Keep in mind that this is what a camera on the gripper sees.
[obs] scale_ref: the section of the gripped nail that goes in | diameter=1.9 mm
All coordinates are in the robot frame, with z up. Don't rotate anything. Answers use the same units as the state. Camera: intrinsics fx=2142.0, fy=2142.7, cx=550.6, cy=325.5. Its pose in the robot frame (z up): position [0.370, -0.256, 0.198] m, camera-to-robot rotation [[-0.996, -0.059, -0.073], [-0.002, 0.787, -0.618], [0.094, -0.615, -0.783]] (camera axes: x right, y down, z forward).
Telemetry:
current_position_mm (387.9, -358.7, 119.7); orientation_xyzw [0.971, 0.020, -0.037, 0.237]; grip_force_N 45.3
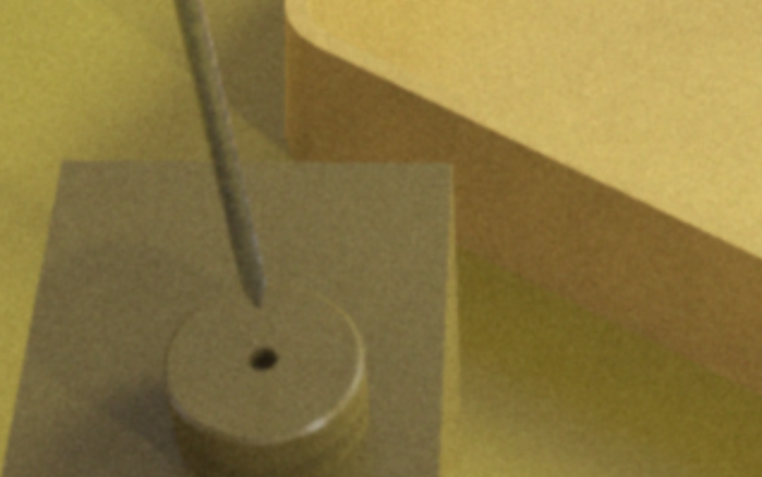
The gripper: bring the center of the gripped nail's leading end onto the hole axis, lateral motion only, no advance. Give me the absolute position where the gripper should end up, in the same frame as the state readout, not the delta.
(387.8, -357.0, 119.7)

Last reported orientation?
[0.971, 0.020, -0.037, 0.237]
